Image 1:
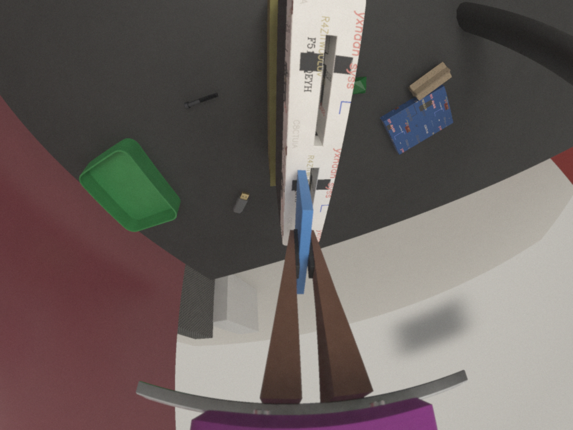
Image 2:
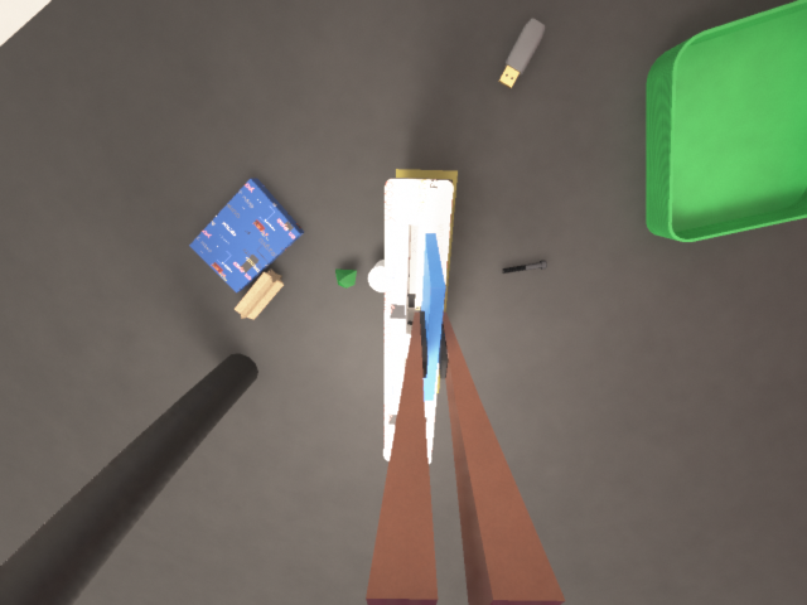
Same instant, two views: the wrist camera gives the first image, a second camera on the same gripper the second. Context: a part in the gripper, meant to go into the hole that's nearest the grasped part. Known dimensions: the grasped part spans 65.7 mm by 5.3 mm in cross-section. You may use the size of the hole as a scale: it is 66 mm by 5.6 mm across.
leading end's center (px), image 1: (299, 212)
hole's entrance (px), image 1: (309, 203)
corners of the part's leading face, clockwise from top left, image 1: (297, 169), (305, 170), (300, 246), (293, 245)
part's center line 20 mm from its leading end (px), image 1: (300, 229)
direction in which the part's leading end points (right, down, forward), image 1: [0.01, -0.59, 0.81]
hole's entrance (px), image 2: (411, 283)
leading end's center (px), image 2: (426, 289)
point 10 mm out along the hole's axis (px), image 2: (410, 289)
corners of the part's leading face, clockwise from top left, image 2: (424, 232), (435, 232), (428, 334), (419, 334)
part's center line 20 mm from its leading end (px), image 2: (428, 312)
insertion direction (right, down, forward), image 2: [0.10, -0.37, 0.93]
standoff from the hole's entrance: 8.4 mm
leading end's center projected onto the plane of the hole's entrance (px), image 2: (427, 284)
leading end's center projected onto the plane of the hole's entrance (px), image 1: (297, 203)
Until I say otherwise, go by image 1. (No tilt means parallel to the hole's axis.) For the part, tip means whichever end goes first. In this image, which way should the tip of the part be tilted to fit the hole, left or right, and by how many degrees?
Left, 2 degrees
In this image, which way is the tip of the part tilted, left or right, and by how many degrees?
Right, 2 degrees
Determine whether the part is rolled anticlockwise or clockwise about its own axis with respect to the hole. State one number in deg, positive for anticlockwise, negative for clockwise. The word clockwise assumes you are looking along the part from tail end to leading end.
0
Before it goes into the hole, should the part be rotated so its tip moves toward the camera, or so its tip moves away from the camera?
It should be rotated so its tip moves toward the camera.
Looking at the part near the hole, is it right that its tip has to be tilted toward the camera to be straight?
Yes
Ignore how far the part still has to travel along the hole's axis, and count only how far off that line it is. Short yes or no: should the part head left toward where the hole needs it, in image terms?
No
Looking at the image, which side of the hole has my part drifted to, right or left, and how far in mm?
Left, 8.8 mm
